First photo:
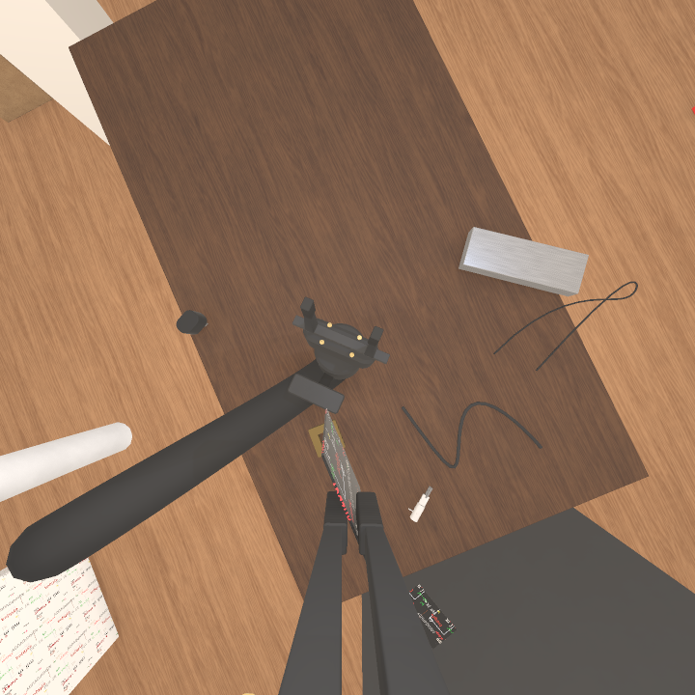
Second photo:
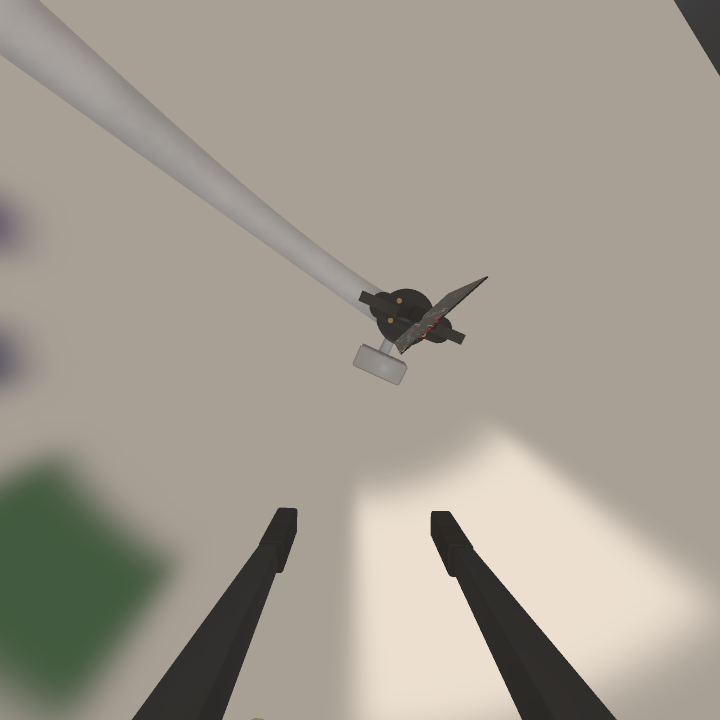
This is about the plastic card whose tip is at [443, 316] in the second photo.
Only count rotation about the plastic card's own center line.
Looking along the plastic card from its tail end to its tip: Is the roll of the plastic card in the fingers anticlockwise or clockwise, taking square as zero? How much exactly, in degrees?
anticlockwise, 24°

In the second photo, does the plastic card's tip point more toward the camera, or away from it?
toward

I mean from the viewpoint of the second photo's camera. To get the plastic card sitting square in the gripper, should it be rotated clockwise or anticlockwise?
anticlockwise
